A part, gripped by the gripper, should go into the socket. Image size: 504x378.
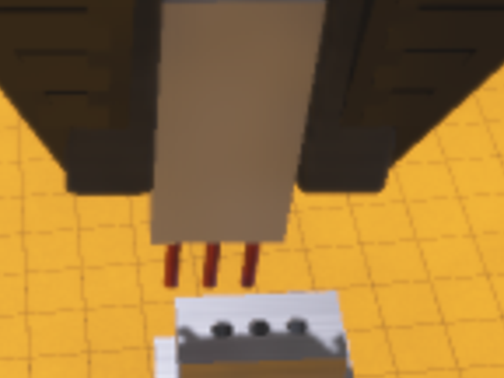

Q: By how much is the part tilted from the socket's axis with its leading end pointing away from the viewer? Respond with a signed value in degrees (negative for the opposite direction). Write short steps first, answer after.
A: If it were straight, the part would be seen about 44° from end-on
It's seen about 44° from end-on
Its top leans 44 - 44 = 0°
Answer: 0
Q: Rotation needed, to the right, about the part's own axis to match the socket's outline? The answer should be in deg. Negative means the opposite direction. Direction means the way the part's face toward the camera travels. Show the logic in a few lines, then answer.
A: Across its leading end, its midline runs from [164, 284] to [254, 283]
Matched to the socket, that would run from [164, 284] to [254, 283]
So it's rolled about 0°
Answer: 0
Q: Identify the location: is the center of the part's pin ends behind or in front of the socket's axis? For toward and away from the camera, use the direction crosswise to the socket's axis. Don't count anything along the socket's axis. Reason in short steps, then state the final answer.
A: Leading end at [209, 283], socket at [259, 327]
Gap along the axis ≈ 4.4 mm
Pushed straight in, it lands at [208, 316]
Its miss has a component of 8.3 px away from the viewer
Scale that way ≈ 7.94 px/mm
Offset = 8.3 / 7.94 = 1.0 mm
Answer: behind
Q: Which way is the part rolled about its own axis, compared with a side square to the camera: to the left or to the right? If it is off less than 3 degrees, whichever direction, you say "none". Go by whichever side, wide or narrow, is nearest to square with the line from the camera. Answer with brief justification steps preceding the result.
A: Across its leading end, its midline runs from [164, 284] to [254, 283]
Square to the camera, that would run from [164, 279] to [254, 288]
So it's rolled about 8° to the right
Answer: right
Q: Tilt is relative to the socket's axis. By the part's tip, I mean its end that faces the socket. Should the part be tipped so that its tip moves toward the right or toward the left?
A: Its tip should move toward the right.
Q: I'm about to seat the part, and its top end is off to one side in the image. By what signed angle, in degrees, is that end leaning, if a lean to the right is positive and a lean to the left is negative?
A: 3°
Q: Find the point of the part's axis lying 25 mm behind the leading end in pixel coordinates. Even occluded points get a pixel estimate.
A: [234, 49]
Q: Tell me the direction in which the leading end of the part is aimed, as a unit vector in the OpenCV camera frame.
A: [0.00, 0.60, 0.80]
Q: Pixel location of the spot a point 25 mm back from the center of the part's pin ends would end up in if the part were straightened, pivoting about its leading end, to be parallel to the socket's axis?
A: [217, 50]
